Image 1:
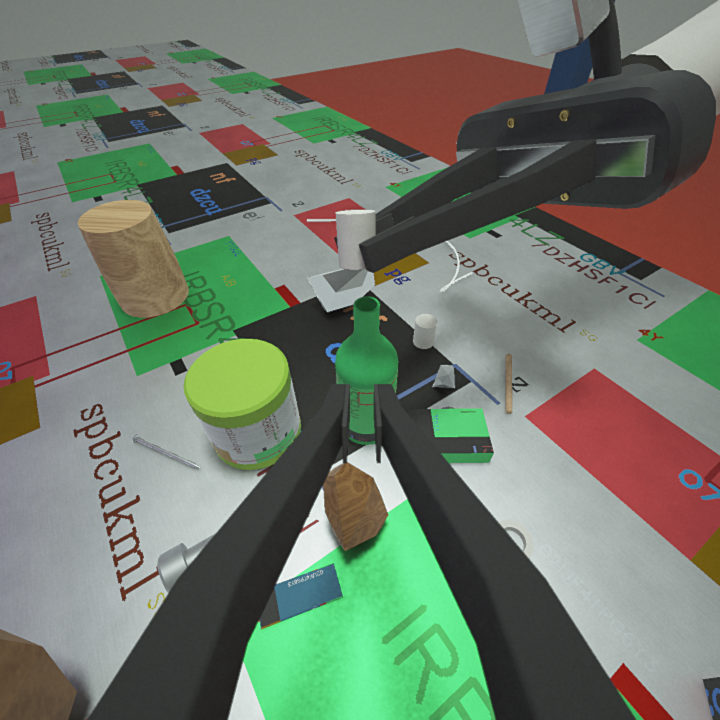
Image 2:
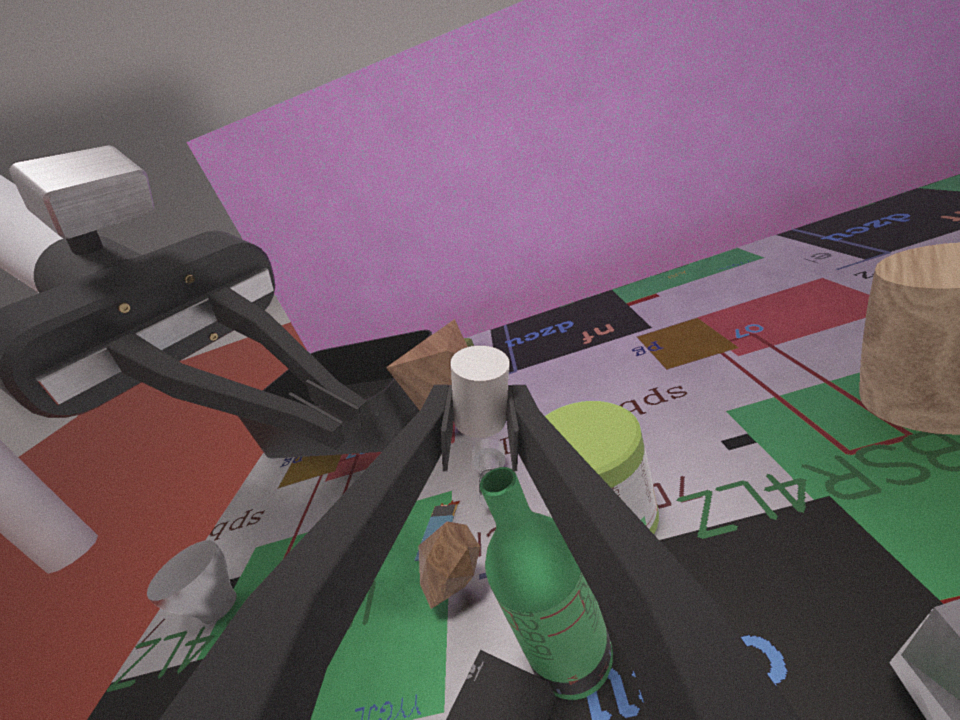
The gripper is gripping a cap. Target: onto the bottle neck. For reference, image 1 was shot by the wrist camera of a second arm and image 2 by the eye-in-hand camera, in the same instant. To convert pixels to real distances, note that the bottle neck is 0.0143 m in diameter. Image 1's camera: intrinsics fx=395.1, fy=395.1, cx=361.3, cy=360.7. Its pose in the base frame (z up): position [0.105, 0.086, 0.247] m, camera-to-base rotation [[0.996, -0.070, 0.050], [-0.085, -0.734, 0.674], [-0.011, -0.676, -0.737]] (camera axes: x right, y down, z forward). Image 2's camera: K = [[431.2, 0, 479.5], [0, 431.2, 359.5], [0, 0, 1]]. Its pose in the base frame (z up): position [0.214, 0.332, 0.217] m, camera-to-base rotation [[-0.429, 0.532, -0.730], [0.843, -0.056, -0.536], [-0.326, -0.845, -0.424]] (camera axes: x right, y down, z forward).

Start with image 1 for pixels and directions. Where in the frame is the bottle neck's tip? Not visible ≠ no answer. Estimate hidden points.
[366, 304]
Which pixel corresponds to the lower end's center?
[357, 265]
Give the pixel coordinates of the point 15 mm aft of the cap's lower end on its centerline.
[356, 233]
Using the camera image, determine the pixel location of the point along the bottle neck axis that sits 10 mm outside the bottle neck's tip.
[366, 289]
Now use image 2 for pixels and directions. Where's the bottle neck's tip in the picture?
[497, 480]
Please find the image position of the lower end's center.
[479, 419]
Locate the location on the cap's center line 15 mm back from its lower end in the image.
[479, 385]
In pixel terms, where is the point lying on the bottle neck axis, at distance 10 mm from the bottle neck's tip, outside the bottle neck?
[489, 459]
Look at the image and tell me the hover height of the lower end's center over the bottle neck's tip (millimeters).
25
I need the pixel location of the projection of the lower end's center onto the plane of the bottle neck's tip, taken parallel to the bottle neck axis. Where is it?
[501, 471]
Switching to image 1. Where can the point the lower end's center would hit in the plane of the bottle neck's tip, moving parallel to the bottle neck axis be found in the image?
[358, 305]
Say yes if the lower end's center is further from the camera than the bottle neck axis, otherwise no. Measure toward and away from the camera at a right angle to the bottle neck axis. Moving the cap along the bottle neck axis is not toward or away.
no
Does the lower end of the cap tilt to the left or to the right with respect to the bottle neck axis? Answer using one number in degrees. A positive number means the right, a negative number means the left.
1
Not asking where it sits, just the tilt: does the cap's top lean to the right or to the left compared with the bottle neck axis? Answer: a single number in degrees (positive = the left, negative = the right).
1
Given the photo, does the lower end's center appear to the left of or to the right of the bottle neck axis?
left
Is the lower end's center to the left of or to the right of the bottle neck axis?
left
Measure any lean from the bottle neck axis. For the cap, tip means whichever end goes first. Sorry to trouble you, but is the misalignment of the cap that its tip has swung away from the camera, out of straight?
No
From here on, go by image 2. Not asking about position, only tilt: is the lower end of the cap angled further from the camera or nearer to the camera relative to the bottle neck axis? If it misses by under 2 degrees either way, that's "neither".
further
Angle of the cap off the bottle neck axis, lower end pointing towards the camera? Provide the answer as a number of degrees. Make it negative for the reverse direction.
-14
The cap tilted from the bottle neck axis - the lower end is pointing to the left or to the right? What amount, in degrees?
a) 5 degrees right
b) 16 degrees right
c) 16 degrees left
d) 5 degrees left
c
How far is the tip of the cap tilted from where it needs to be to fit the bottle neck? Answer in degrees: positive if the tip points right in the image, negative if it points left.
-16°
